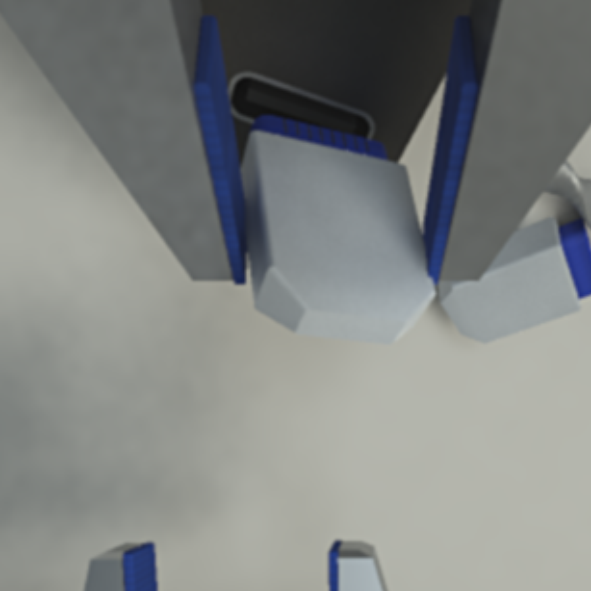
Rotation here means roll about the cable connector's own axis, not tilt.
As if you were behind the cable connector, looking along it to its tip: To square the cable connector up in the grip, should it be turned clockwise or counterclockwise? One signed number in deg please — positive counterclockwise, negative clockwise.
+21

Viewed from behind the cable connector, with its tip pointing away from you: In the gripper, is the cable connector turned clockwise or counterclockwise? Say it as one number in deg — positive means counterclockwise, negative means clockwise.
-21

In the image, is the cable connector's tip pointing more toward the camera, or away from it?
Away

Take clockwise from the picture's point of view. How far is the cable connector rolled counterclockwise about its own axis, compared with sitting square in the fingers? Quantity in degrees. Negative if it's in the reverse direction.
-21

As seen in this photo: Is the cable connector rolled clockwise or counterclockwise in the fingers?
Clockwise
